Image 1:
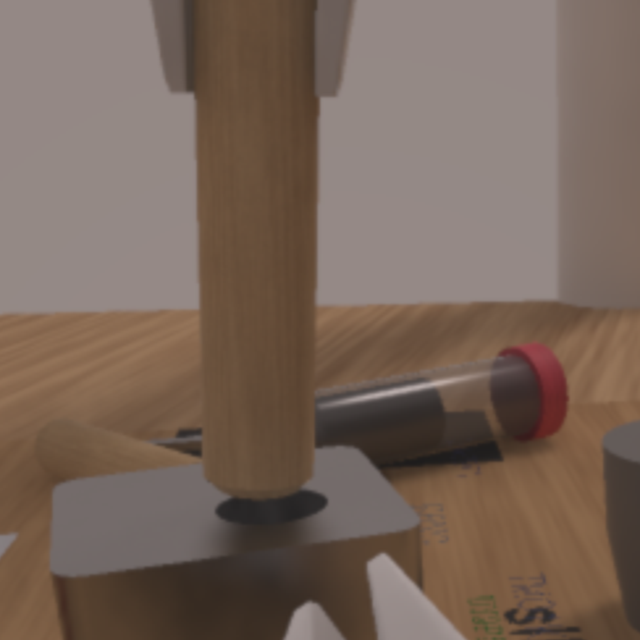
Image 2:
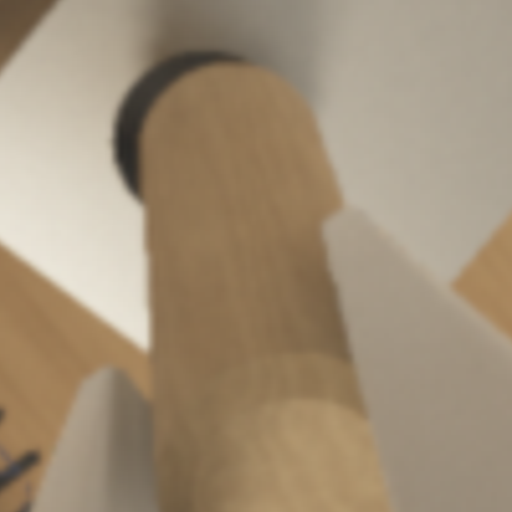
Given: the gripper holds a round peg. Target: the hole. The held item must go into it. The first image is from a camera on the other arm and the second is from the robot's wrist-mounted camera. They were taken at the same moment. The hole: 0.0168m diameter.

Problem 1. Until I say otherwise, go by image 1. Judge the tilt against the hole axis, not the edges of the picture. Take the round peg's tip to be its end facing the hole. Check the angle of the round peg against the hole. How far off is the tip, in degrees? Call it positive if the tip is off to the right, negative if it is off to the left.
-5.2°
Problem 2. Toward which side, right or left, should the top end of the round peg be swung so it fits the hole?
left
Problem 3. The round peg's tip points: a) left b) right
a
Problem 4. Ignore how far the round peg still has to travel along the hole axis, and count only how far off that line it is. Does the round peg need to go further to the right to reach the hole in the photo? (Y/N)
Y
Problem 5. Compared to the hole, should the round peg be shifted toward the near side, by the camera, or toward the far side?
Toward the near side, 1 mm.
